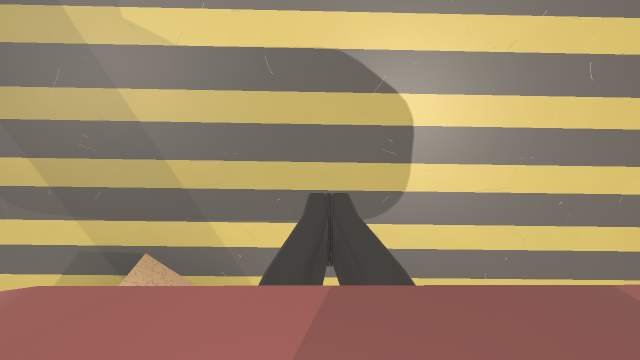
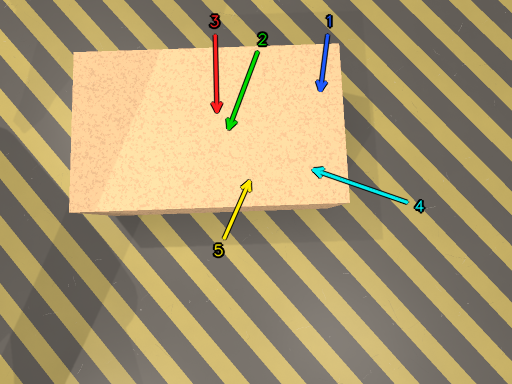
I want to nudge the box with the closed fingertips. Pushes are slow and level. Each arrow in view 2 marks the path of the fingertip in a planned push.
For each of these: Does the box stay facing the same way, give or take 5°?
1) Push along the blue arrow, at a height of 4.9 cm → No.
